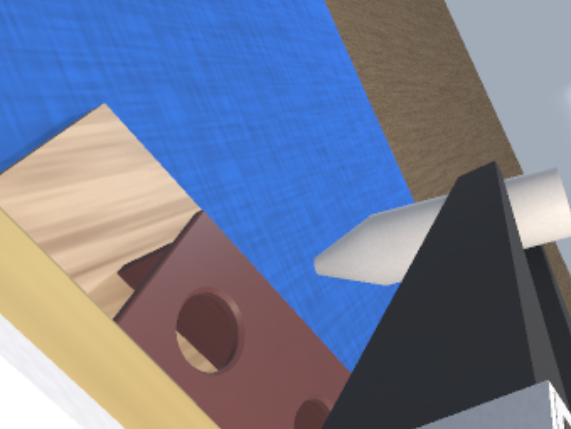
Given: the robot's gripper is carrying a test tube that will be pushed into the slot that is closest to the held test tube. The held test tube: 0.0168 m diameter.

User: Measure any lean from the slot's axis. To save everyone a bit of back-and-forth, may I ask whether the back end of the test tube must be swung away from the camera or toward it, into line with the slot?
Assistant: Toward
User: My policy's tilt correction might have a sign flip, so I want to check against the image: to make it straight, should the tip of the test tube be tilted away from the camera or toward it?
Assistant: The tip should be tilted away from the camera.
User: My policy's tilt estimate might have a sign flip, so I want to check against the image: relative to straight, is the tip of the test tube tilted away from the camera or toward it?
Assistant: The tip is tilted toward the camera.
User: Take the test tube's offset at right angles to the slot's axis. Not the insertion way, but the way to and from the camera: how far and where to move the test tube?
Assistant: 11.9 mm closer to the camera
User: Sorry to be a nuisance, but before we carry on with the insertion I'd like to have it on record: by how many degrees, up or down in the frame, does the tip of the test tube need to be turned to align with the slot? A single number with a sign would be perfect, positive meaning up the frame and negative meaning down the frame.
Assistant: -9°
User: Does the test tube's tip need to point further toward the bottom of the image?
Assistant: Yes
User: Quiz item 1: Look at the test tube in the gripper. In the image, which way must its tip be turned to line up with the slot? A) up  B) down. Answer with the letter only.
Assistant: B
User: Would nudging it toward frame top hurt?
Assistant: Yes
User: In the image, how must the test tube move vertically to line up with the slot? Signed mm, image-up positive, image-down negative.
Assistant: -3.7 mm
